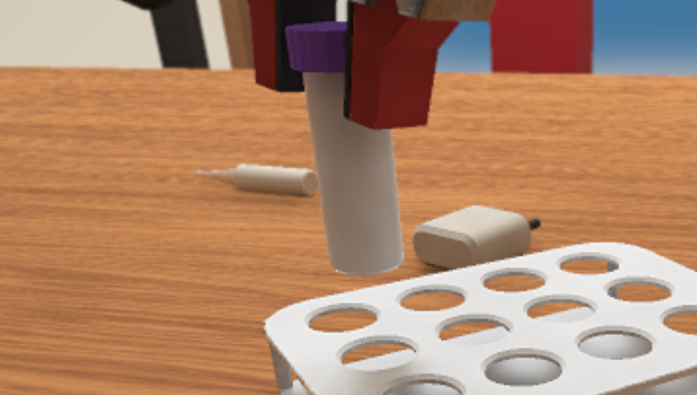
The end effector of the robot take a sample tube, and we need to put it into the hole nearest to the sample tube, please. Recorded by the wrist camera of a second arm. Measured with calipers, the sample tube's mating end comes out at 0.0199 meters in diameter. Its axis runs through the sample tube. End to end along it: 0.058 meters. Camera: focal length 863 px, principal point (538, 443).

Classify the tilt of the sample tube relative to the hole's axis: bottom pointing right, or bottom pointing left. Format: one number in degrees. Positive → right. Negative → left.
0

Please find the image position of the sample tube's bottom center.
(367, 264)

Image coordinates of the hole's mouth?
(377, 352)

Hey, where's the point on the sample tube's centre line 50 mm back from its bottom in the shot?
(343, 64)

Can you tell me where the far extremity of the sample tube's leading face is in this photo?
(366, 253)

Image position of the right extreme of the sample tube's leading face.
(400, 261)

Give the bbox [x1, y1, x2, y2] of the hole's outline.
[339, 336, 415, 368]

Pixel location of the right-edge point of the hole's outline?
(415, 348)

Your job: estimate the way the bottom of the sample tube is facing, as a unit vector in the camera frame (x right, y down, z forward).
[0.02, 0.86, 0.51]

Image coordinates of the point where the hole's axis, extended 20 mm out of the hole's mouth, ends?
(369, 285)

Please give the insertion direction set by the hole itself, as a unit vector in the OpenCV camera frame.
[0.02, 0.86, 0.51]

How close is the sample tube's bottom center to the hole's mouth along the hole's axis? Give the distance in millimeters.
26 mm

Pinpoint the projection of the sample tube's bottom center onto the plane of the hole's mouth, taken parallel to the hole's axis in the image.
(378, 351)
